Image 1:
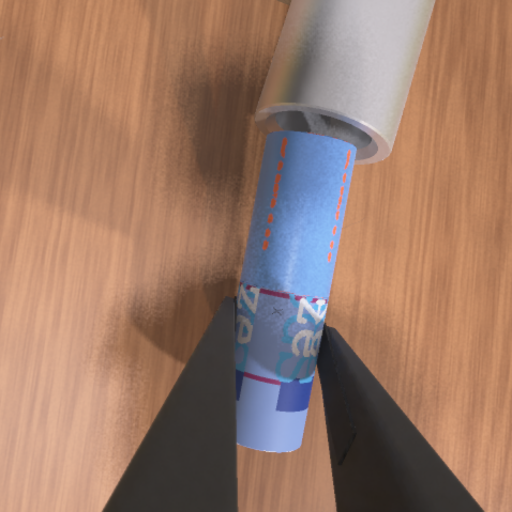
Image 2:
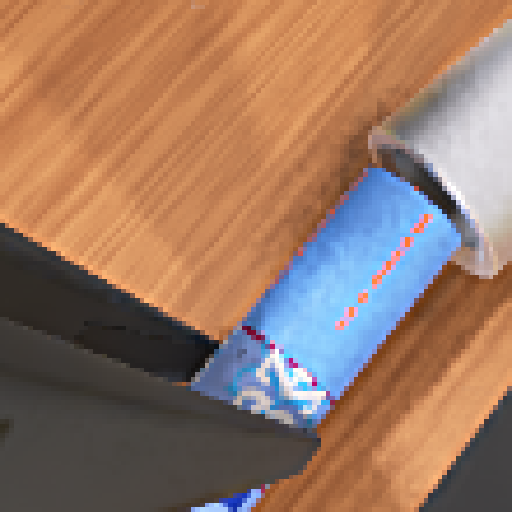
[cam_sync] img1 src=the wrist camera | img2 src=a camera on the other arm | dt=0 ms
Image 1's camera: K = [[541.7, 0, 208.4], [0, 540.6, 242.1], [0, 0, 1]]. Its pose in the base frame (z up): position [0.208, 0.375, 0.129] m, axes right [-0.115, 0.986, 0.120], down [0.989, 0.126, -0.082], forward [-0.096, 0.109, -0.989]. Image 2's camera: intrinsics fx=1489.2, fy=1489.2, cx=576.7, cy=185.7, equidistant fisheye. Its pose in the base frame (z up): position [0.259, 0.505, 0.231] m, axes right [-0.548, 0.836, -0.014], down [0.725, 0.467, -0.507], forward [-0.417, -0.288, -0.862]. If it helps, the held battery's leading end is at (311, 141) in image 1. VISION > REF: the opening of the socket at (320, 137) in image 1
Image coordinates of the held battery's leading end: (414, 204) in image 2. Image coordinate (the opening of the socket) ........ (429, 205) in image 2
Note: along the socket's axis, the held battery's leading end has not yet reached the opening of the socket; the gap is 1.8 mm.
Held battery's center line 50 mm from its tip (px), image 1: (272, 351)
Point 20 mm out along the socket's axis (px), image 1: (295, 217)
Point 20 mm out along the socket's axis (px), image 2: (343, 278)
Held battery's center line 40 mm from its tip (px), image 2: (269, 384)
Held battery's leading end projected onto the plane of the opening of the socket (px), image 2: (422, 198)
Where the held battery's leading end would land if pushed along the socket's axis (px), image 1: (313, 134)
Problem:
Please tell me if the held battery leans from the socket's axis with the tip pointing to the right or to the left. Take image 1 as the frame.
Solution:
Left
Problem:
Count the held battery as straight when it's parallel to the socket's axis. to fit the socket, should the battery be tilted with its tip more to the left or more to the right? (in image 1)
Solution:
right
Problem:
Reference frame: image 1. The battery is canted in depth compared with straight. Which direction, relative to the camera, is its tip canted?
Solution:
Toward the camera
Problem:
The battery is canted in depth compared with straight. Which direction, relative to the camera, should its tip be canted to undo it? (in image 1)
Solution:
Away from the camera
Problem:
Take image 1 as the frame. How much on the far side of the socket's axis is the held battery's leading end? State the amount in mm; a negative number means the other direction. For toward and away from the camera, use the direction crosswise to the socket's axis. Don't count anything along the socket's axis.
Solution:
-0.7
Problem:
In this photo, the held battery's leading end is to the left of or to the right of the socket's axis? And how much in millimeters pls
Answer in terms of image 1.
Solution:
Left, 1.7 mm
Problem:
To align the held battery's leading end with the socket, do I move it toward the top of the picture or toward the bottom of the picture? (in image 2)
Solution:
Down
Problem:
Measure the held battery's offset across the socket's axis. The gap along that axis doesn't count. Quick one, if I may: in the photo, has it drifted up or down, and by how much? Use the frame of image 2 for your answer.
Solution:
Up, 1.8 mm
